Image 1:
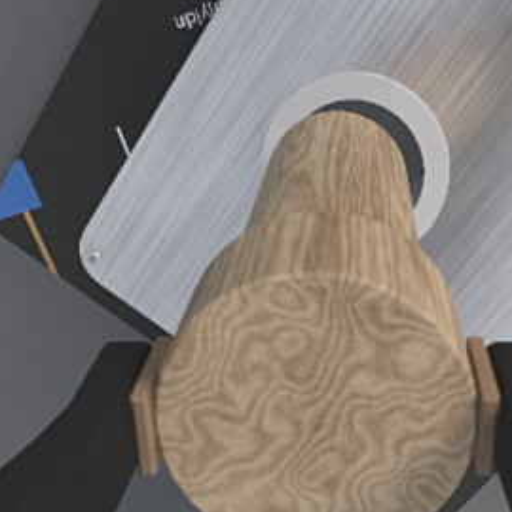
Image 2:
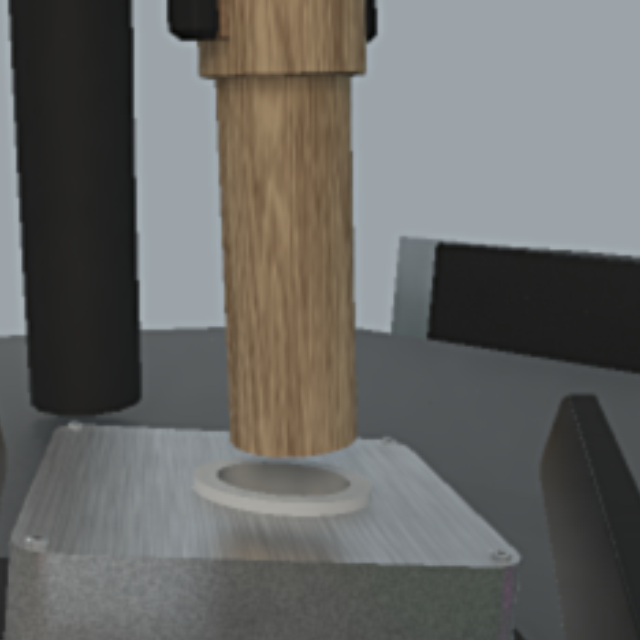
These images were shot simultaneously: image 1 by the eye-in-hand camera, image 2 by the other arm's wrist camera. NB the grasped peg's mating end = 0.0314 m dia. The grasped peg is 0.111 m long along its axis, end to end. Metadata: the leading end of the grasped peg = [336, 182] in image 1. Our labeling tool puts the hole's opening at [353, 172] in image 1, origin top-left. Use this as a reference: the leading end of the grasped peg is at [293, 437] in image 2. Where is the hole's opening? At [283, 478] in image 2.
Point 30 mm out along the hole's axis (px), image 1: [331, 207]
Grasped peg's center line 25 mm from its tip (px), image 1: [334, 215]
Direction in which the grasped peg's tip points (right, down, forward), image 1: [0.00, -0.45, 0.89]
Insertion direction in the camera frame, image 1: [0.15, -0.44, 0.89]
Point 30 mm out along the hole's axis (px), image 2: [293, 357]
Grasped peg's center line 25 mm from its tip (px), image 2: [290, 337]
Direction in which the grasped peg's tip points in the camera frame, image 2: [0.02, 0.98, 0.20]
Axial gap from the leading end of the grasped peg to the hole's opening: 10.1 mm
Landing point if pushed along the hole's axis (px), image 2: [290, 477]
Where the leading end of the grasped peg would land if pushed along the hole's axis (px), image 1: [344, 171]
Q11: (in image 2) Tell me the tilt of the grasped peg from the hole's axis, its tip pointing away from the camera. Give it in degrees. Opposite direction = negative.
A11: 6
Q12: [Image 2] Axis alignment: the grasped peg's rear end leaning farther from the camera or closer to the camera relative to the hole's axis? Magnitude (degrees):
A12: 6 deg closer
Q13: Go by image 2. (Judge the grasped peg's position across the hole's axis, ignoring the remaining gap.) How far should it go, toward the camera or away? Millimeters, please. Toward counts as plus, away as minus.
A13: +1.6 mm
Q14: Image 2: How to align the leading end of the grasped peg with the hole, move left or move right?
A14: Left
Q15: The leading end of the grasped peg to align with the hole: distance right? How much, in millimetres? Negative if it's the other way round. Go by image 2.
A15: -1.6
